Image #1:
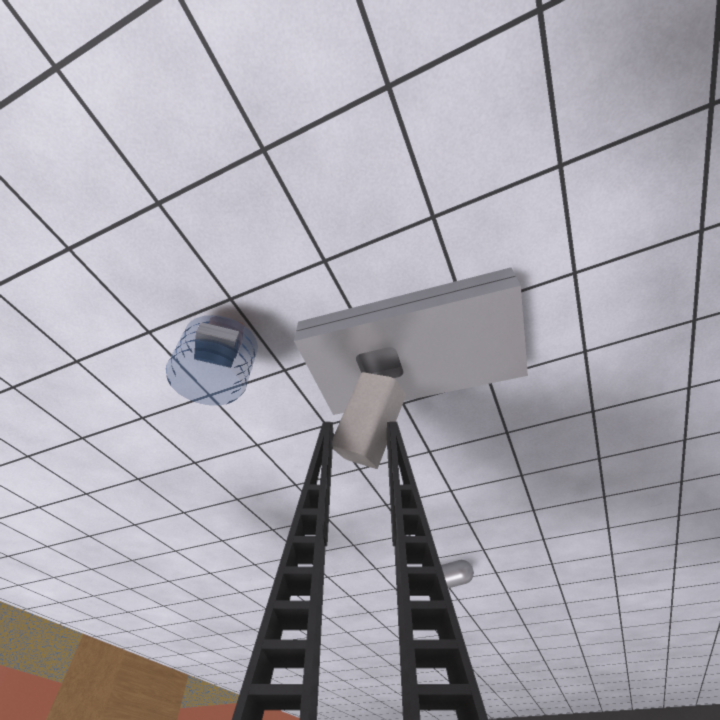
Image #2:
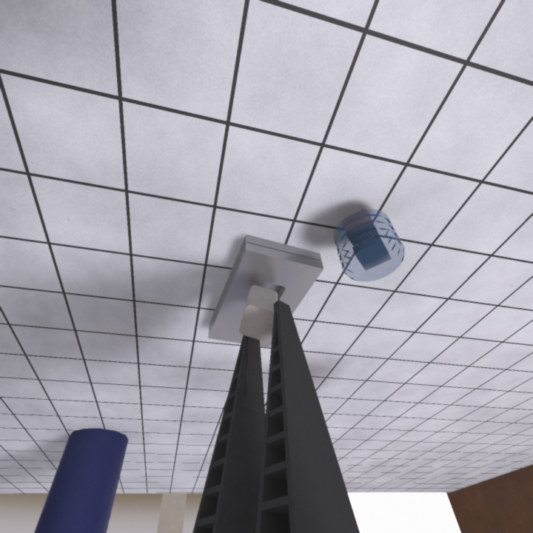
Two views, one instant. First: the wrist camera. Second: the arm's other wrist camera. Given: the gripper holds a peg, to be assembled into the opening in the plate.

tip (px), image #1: (383, 384)
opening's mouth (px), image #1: (379, 365)
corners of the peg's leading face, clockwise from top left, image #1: (359, 371), (394, 377), (407, 397), (374, 390)
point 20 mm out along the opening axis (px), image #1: (381, 406)
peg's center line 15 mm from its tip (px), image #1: (368, 421)
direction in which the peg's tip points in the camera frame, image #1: [0.38, -0.84, 0.39]
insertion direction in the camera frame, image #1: [0.01, -0.66, 0.75]
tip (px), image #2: (261, 300)
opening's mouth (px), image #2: (268, 293)
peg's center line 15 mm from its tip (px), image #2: (259, 311)
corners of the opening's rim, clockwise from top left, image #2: (259, 281), (286, 287), (276, 304), (250, 299)
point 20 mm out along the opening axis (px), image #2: (270, 324)
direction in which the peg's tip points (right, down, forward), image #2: [0.03, -0.24, 0.97]
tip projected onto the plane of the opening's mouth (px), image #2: (260, 292)
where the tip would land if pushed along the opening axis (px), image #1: (383, 373)
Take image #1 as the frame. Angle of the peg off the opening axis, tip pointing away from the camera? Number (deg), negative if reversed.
-22
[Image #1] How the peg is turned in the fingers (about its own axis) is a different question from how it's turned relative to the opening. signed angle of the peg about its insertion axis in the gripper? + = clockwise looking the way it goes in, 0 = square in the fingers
-25°
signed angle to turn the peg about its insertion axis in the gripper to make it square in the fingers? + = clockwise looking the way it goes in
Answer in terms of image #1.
+25°
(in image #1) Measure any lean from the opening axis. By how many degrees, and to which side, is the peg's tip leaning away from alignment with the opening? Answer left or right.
23 degrees, right
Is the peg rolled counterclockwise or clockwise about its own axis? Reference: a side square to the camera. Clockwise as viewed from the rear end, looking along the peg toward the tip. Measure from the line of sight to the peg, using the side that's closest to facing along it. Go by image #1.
counterclockwise
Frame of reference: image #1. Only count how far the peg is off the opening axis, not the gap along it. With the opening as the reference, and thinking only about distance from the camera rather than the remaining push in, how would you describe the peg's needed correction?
Closer to the camera
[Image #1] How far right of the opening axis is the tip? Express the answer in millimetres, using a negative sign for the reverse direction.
1.1
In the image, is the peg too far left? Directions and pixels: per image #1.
No
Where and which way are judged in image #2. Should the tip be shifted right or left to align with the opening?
right
